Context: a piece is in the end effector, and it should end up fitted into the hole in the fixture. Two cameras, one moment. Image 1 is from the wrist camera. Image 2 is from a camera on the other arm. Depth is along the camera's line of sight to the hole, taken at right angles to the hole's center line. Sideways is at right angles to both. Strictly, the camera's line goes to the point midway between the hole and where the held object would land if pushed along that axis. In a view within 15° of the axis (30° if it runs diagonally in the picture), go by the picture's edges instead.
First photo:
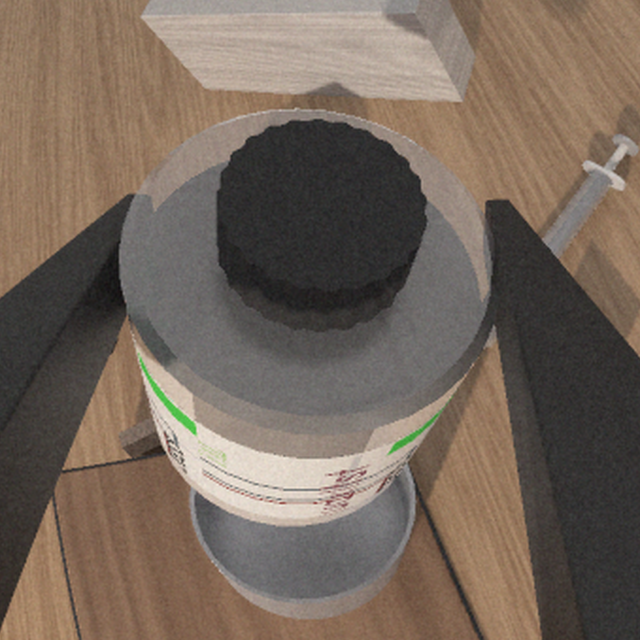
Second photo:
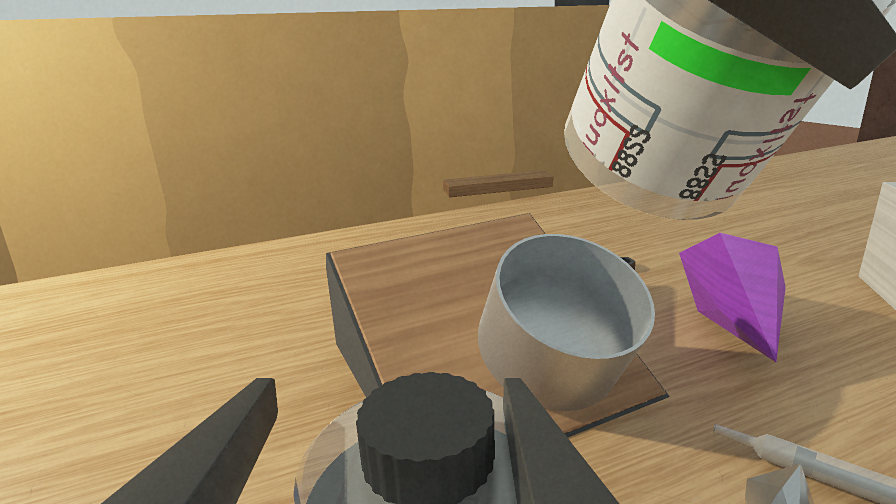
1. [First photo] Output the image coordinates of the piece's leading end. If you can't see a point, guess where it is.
(286, 401)
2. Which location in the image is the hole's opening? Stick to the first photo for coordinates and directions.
(302, 497)
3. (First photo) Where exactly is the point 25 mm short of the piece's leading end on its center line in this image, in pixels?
(294, 356)
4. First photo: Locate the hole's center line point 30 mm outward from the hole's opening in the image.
(296, 466)
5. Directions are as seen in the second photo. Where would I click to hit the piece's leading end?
(650, 155)
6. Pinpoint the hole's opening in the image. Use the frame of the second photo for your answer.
(575, 289)
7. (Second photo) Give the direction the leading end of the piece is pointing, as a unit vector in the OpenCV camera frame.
[-0.13, 0.61, 0.79]
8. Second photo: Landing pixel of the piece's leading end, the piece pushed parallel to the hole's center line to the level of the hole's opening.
(583, 289)
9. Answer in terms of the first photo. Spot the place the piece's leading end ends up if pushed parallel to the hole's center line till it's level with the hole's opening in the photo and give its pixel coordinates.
(300, 486)
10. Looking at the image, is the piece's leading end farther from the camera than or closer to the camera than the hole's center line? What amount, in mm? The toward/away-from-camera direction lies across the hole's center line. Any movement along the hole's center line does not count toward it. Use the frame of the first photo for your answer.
3.6 mm farther
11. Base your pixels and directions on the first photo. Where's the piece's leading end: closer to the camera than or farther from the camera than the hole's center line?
Farther
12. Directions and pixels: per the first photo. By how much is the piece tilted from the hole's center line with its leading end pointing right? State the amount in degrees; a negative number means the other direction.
-6
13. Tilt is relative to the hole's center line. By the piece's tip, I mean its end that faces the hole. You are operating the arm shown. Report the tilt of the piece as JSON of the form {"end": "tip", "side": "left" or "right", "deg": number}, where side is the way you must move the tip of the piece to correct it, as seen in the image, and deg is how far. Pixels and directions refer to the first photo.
{"end": "tip", "side": "right", "deg": 6}
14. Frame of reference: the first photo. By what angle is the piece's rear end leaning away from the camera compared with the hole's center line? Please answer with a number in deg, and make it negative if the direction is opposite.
-3
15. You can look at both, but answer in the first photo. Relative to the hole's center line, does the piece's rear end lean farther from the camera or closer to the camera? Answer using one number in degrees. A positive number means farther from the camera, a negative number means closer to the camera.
-3
